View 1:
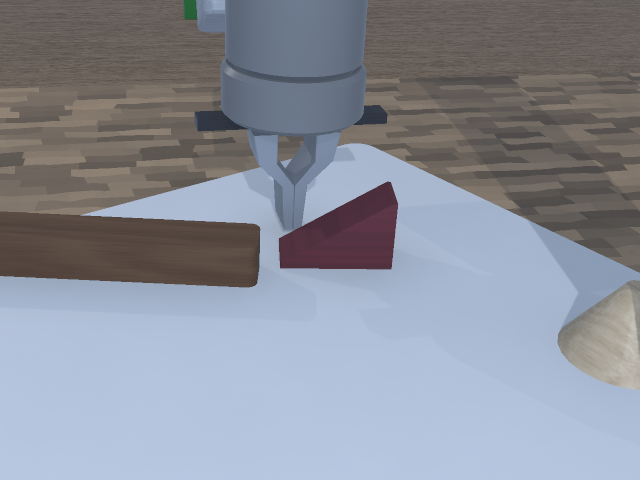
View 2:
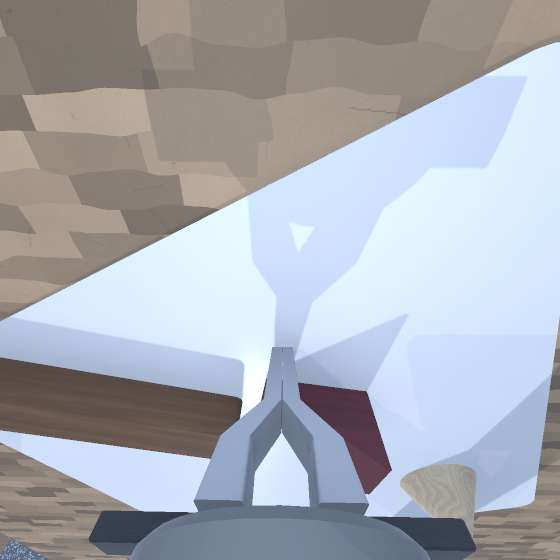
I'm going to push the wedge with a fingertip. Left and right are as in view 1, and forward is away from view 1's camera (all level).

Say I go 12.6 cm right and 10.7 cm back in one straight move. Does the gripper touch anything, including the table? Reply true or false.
true
